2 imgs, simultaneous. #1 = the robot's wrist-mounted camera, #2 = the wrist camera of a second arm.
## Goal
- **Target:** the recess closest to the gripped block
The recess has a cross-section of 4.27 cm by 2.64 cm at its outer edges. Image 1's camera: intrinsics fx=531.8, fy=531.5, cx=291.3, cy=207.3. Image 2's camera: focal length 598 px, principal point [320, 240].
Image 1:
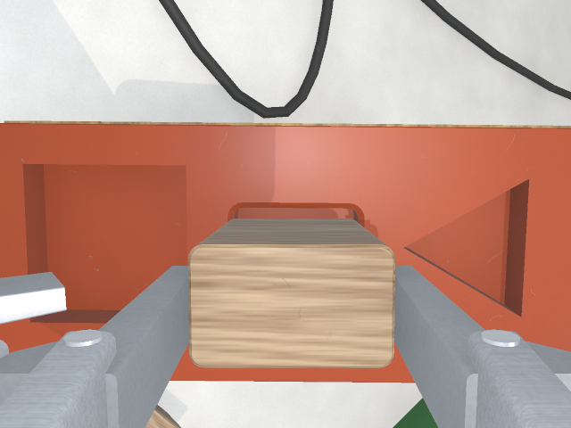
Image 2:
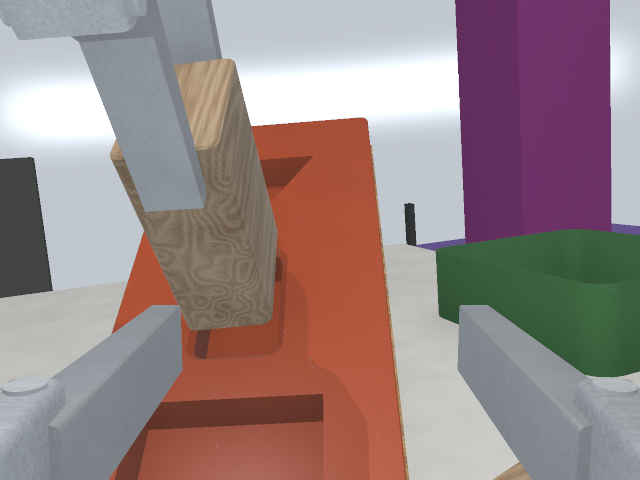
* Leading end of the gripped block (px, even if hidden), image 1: [292, 257]
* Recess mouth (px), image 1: [295, 246]
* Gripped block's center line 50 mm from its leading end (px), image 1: [291, 293]
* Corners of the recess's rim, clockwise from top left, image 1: [233, 208], [359, 209], [357, 285], [233, 284]
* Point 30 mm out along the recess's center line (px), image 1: [296, 265]
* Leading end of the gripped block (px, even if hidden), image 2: [235, 275]
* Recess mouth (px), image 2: [239, 300]
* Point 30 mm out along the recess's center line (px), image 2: [221, 233]
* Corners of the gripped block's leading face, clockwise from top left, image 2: [206, 236], [276, 228], [270, 323], [189, 330]
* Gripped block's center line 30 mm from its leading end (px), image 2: [211, 203]
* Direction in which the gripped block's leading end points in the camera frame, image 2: [0.13, 0.72, 0.68]
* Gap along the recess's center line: 13 mm
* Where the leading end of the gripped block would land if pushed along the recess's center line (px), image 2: [243, 302]
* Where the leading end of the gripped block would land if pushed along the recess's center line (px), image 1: [292, 250]
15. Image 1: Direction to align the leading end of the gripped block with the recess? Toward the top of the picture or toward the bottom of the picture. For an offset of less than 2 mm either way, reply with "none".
none
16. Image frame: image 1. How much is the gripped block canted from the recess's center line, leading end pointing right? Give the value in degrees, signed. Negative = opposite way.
0
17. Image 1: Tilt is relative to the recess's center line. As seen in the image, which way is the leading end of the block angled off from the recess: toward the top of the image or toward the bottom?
bottom
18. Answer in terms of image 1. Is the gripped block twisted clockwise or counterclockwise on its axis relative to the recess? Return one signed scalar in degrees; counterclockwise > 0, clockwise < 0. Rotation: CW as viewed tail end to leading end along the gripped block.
1
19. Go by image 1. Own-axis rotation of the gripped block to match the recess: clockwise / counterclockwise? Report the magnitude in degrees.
Clockwise, 1°
